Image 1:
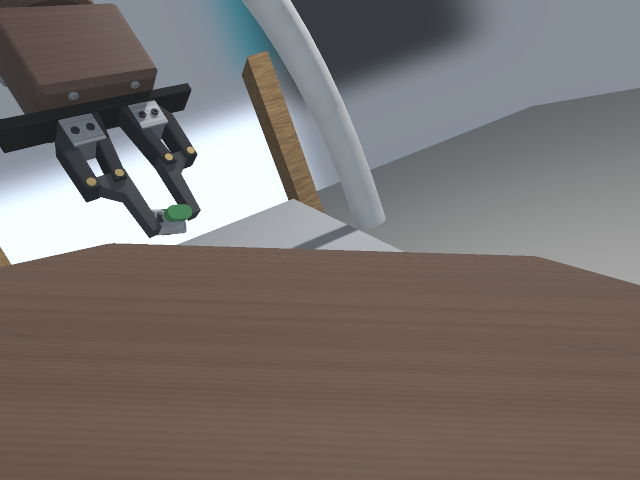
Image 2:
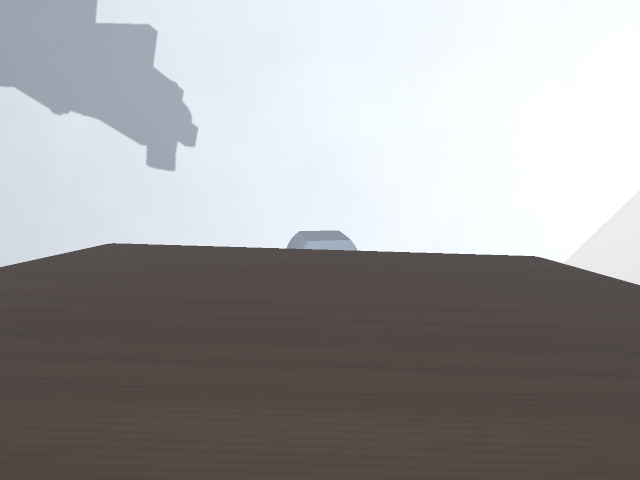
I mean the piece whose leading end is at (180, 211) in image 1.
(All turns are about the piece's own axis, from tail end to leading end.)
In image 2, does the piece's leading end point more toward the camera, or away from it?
away

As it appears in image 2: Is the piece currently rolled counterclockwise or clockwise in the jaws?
counterclockwise

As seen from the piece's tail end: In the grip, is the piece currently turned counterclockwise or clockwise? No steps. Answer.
counterclockwise

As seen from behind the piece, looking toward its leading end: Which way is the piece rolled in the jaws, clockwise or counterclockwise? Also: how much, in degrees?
counterclockwise, 21°

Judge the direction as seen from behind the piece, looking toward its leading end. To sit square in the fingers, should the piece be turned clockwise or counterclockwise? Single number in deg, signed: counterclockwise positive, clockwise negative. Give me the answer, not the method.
-21
